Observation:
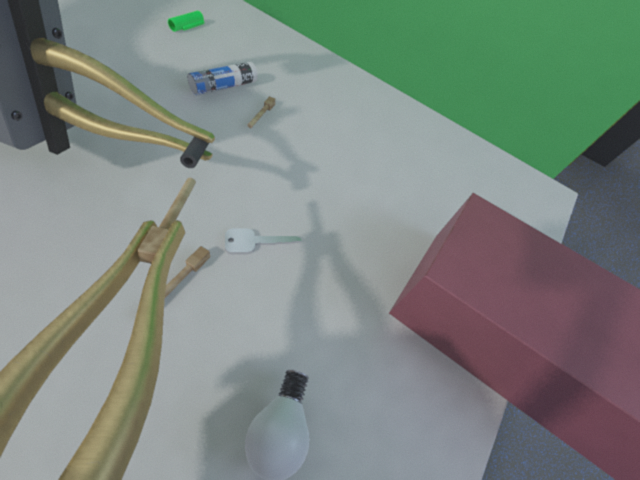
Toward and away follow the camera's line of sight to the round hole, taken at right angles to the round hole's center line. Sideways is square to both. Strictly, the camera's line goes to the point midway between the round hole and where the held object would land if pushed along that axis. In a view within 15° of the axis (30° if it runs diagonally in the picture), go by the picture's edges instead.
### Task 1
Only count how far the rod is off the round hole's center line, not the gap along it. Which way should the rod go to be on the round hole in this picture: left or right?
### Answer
left
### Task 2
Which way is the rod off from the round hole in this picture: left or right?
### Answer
right
